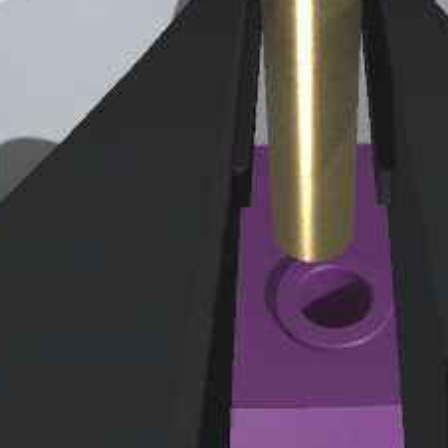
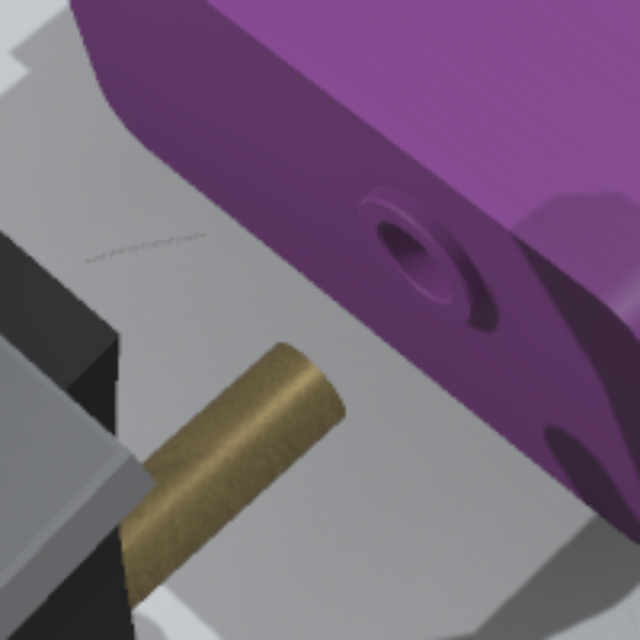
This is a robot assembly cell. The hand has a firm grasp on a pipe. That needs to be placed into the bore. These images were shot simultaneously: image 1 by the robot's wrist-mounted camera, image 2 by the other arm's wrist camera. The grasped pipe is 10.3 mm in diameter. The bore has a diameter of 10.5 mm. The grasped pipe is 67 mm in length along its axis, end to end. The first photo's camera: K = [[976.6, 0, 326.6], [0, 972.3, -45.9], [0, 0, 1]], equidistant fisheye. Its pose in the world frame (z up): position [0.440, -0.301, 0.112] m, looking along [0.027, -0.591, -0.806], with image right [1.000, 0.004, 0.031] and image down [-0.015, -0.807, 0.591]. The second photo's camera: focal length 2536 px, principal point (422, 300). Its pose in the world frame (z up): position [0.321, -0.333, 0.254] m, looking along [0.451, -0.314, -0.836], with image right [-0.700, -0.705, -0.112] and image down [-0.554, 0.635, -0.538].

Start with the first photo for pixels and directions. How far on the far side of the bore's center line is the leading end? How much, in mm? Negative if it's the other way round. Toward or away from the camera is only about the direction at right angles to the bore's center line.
-1.4
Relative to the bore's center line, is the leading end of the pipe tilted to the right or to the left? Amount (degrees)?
0°
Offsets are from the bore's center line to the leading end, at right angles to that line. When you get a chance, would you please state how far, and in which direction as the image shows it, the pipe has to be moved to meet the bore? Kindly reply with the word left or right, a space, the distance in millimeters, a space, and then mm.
right 2.9 mm
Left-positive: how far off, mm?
2.9 mm
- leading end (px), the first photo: (313, 229)
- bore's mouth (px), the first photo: (334, 295)
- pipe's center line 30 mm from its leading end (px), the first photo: (311, 58)
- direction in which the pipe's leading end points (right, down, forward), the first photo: [0.00, 0.81, 0.59]
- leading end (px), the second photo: (311, 380)
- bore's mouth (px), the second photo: (414, 263)
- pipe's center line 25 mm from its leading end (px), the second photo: (129, 543)
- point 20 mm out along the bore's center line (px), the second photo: (276, 386)
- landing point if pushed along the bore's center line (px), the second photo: (432, 271)
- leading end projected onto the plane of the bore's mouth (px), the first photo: (314, 303)
